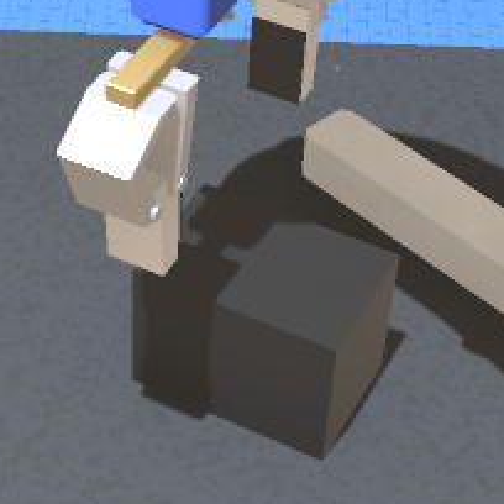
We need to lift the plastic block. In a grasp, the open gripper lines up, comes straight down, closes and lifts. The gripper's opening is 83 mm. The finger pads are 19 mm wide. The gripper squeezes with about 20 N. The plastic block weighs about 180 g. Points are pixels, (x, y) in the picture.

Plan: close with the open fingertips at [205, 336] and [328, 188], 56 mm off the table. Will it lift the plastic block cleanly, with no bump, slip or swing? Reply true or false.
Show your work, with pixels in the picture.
Way in: clear.
Between the pads: nothing. They close 2 mm short of it.
Answer: false
